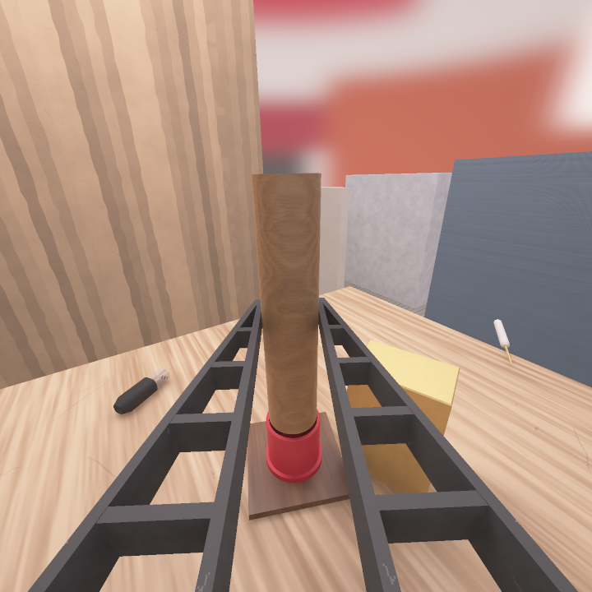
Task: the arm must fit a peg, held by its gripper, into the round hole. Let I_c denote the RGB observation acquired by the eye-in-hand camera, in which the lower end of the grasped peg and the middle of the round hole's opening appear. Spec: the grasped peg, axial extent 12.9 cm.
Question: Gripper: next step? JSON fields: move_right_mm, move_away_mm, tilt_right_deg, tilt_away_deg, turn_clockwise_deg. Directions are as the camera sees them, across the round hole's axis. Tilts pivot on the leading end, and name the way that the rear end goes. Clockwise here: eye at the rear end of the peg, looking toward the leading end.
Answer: {"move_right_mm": 0.1, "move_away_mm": -0.2, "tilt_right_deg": 0, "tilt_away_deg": 0, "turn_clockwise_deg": 0}

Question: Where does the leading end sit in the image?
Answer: [292, 413]

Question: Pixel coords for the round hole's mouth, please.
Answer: [293, 417]

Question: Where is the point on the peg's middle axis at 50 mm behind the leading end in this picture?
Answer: [290, 341]

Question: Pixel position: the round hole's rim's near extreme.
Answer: [293, 438]

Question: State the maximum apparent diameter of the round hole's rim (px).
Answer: 48 px

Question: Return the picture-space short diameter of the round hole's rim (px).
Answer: 39 px

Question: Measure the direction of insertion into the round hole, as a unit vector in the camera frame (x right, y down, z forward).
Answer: [0.02, 0.92, 0.40]

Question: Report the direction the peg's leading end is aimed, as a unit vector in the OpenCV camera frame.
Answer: [0.02, 0.92, 0.40]

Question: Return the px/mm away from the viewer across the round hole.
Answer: 1.4

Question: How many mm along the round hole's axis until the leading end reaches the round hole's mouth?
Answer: 2.4 mm

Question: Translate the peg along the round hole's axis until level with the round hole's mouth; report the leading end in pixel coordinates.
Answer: [292, 416]

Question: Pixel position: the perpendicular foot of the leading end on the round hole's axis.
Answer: [293, 414]
